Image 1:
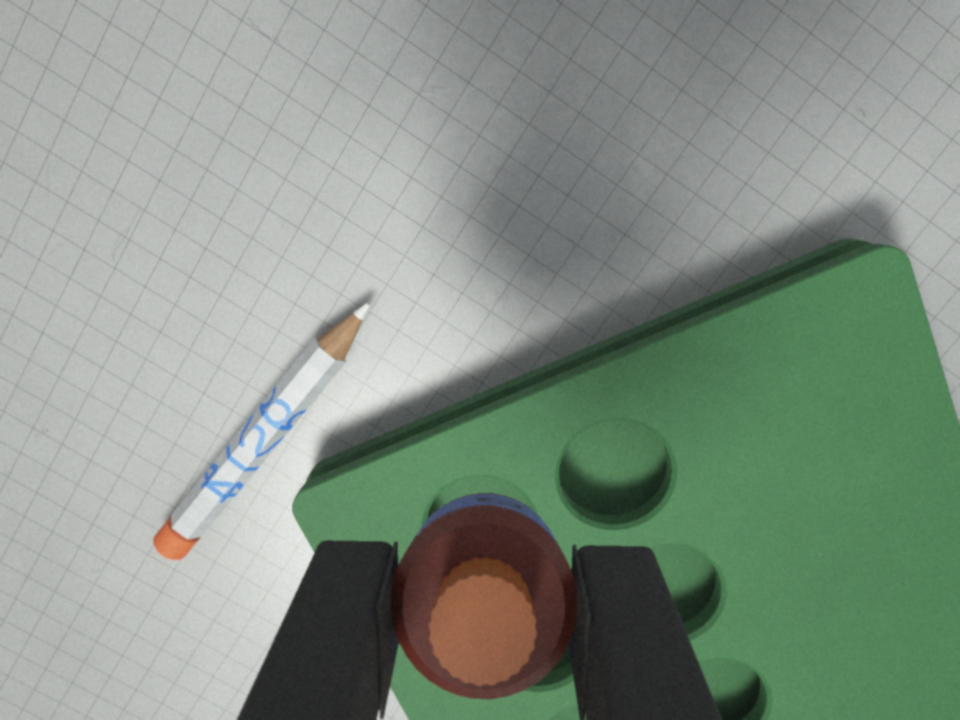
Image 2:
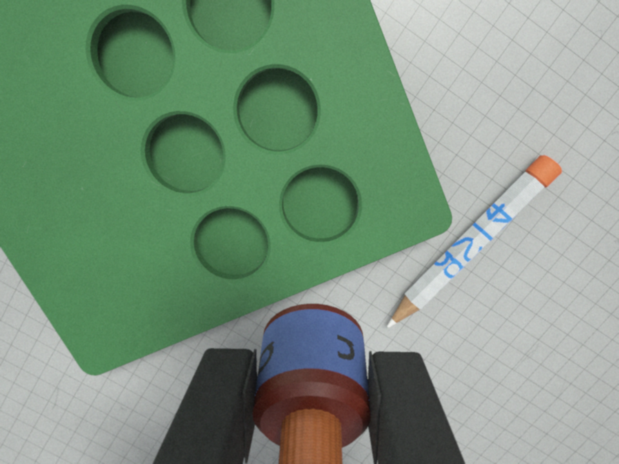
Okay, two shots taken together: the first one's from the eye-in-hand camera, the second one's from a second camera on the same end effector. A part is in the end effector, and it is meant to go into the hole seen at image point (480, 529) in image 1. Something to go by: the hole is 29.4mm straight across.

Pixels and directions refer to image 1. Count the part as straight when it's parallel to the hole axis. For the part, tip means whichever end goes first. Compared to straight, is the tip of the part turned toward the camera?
No
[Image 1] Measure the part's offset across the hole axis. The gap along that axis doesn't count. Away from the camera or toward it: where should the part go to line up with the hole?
Away from it
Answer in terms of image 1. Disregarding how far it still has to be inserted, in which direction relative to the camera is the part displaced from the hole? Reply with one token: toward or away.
toward
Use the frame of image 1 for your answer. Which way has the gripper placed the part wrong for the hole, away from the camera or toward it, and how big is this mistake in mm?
Toward the camera, 23.1 mm.
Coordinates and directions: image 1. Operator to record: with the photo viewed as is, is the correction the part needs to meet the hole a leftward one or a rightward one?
Leftward
